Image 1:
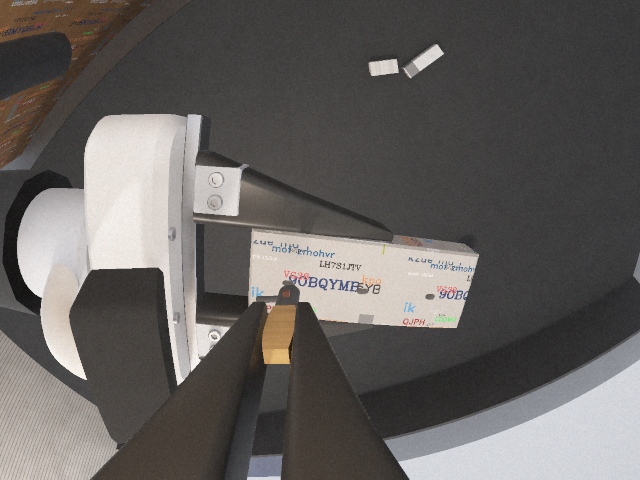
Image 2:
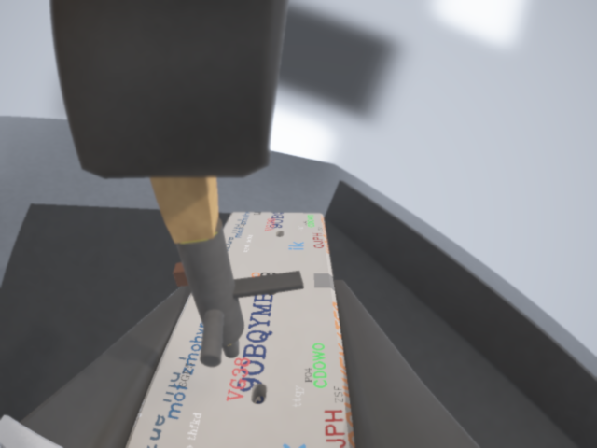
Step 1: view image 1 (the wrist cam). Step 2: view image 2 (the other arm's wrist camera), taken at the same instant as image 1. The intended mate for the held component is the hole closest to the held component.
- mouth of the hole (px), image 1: (288, 283)
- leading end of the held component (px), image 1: (290, 287)
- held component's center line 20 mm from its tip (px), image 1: (285, 311)
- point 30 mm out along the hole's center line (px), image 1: (280, 323)
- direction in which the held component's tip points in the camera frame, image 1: [-0.01, -0.21, 0.98]
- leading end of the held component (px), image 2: (232, 348)
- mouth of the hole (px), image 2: (258, 393)
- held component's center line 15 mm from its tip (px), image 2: (207, 267)
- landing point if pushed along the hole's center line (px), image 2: (240, 384)
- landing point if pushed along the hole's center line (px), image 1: (292, 276)
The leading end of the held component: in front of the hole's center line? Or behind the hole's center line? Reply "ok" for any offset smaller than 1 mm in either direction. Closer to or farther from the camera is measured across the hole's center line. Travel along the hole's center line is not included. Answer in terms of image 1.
in front
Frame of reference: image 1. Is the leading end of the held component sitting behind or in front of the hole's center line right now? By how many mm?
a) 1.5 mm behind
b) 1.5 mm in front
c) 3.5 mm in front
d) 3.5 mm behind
c
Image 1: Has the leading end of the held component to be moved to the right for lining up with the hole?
no
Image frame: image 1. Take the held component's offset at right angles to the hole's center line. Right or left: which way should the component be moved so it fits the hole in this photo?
left
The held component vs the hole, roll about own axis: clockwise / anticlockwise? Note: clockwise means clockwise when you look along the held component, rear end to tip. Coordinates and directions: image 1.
anticlockwise
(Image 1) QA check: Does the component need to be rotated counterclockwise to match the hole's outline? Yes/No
No
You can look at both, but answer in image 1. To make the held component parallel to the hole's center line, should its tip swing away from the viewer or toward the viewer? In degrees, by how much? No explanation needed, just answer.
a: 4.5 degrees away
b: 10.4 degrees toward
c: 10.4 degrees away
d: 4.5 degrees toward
d
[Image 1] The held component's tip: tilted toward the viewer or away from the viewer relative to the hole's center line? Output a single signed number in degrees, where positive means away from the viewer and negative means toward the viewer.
+4.5
